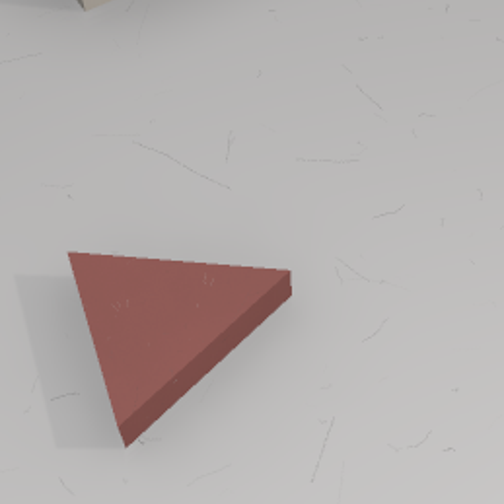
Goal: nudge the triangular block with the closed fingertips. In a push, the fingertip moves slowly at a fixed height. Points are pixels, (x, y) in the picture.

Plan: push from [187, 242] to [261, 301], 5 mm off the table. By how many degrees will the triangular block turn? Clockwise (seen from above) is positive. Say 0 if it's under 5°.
22
